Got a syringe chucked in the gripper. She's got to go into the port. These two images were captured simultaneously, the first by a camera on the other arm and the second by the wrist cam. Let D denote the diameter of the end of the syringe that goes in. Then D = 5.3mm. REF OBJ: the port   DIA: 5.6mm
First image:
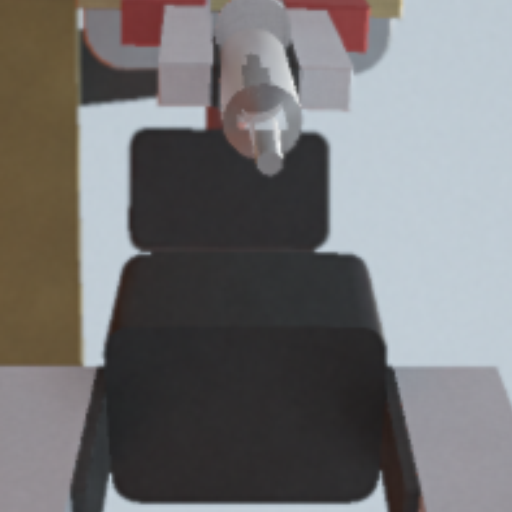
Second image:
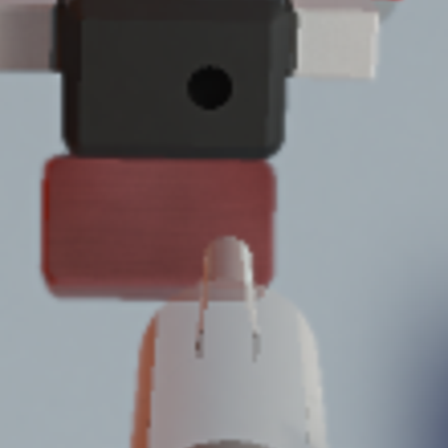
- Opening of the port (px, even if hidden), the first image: (282, 323)
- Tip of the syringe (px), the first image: (269, 163)
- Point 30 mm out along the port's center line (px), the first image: (275, 229)
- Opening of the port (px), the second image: (209, 87)
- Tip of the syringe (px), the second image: (227, 257)
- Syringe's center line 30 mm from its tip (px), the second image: (228, 401)
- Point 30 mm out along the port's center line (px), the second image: (218, 161)
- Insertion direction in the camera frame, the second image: [-0.06, -0.47, 0.88]
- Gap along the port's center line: 62 mm
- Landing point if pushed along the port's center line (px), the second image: (208, 82)
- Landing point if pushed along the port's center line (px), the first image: (279, 328)
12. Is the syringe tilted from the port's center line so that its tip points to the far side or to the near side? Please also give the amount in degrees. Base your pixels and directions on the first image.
Far side, 1°
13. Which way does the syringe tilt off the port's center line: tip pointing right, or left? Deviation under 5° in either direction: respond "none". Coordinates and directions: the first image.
none
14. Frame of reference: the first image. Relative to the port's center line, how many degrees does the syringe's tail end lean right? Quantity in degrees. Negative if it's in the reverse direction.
-2
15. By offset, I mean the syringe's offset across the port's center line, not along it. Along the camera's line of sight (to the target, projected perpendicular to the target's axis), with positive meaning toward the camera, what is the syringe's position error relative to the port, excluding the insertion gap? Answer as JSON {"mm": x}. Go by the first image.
{"mm": -1}
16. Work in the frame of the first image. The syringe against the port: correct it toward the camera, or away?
toward the camera
